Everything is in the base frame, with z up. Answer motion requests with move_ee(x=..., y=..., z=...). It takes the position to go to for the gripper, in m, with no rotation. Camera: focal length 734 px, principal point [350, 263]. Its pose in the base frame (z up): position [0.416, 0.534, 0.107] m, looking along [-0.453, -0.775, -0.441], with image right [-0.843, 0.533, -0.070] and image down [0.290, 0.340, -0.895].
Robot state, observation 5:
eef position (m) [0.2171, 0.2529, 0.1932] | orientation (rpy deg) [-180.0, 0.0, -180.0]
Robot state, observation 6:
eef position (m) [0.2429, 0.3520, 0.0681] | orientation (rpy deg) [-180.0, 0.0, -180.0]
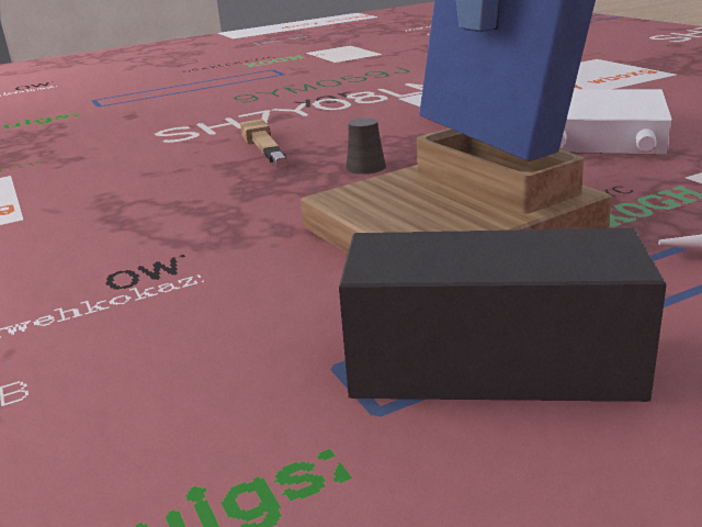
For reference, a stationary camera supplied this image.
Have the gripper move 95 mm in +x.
move_ee(x=0.3379, y=0.3520, z=0.0681)
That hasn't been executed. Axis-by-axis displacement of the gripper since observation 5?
[0.0258, 0.0991, -0.1251]
